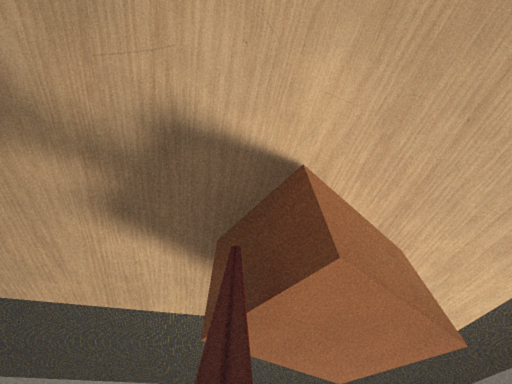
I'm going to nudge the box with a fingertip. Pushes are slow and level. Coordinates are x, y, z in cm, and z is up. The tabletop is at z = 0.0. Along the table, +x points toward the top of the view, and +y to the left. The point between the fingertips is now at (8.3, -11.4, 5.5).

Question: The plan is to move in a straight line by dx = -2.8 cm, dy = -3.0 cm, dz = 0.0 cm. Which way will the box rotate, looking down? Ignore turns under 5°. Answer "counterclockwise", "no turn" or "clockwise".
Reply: no turn
